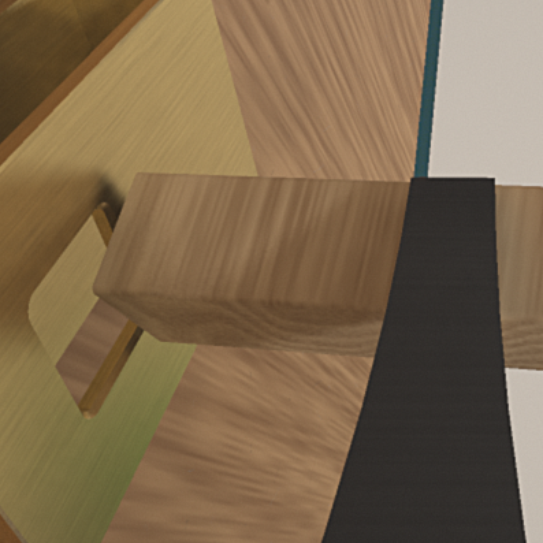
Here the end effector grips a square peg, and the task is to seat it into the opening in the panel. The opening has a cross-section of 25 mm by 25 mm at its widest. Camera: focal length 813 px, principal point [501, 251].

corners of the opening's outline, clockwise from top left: [105, 203], [151, 311], [90, 418], [28, 308]
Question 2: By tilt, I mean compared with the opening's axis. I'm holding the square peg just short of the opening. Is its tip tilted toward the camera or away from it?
Away from the camera.
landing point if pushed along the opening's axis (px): [132, 259]
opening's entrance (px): [98, 309]
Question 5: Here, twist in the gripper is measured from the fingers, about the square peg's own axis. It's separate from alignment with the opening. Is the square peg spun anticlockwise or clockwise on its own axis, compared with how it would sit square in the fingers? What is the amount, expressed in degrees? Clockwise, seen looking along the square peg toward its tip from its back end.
24 degrees anticlockwise
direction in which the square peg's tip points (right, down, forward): [-0.98, -0.05, 0.18]
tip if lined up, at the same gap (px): [117, 310]
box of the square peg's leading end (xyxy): [90, 169, 200, 343]
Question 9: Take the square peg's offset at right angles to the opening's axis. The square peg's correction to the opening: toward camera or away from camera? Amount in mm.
Toward camera, 10.0 mm.
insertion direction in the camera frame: [-1.00, -0.03, 0.07]
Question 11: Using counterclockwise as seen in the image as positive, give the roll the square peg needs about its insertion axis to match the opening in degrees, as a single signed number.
-23
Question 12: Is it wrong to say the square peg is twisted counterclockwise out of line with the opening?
No
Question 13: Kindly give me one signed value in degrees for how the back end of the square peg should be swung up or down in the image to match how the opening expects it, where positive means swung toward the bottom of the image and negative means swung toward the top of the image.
-2°
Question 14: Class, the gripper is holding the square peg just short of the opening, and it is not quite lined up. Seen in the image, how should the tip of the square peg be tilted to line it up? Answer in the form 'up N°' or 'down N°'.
down 2°
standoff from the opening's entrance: 3.3 mm
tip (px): [150, 259]
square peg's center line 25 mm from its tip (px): [282, 267]
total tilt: 7 degrees
